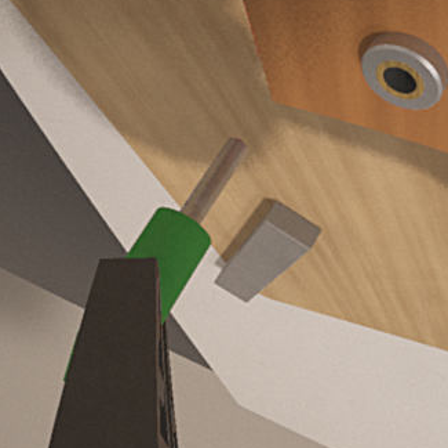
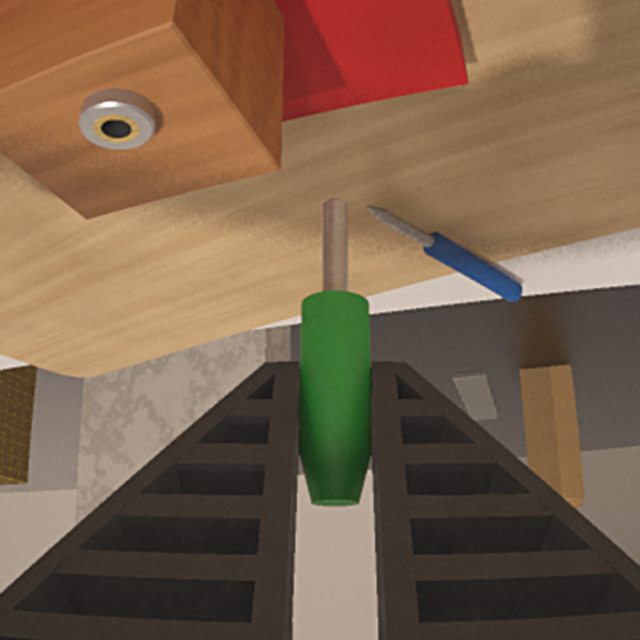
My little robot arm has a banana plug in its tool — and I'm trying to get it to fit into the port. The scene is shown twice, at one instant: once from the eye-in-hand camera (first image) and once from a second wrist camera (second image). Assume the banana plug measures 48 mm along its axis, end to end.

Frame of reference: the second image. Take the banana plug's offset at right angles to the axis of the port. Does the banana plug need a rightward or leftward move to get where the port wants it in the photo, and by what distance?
Leftward, 33.3 mm

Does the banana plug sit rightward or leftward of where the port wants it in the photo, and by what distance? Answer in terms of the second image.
Rightward, 33.3 mm

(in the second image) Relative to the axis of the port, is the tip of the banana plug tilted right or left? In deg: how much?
1° right

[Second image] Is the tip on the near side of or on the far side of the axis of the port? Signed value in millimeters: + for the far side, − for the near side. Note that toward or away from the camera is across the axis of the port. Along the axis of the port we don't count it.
15.2

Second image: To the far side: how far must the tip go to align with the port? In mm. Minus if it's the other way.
-15.2
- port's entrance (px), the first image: (399, 80)
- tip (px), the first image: (239, 143)
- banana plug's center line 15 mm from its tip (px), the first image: (193, 212)
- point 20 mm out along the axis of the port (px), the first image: (330, 201)
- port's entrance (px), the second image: (116, 128)
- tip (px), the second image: (335, 202)
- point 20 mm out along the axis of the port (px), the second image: (98, 252)
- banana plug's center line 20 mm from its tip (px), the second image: (335, 317)
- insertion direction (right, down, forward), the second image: [-0.02, -0.96, 0.27]
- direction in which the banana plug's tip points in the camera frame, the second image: [0.00, -0.96, 0.27]
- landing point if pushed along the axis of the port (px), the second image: (335, 194)
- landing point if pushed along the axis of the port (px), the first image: (244, 136)

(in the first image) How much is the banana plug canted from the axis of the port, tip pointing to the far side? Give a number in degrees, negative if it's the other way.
1

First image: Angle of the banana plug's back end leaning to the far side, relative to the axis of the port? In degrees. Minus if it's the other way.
-1
